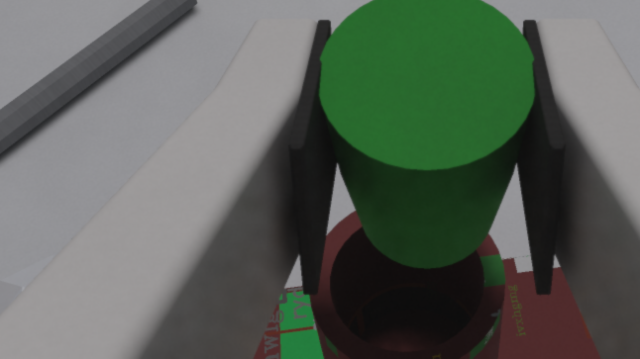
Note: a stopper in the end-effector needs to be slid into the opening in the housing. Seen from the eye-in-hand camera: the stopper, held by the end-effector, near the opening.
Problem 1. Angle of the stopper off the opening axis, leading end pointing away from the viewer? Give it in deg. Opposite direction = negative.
8.3
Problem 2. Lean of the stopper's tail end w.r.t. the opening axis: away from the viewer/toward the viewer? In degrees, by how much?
8.3 degrees toward
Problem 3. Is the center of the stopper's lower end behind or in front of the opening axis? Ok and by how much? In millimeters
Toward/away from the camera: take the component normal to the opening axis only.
4.1 mm behind
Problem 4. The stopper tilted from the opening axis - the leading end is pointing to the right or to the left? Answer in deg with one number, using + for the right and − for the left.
-0.5
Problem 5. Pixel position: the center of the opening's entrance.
(407, 277)
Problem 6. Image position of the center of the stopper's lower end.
(426, 203)
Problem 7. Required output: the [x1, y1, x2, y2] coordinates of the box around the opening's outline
[330, 212, 484, 351]
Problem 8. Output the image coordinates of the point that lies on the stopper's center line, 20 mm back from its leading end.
(426, 142)
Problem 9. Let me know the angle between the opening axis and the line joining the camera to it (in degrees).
28.9
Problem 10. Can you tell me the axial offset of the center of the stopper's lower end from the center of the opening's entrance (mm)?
16.6
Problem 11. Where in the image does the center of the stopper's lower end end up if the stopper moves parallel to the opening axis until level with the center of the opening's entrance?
(428, 255)
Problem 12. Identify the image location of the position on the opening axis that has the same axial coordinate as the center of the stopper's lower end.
(403, 226)
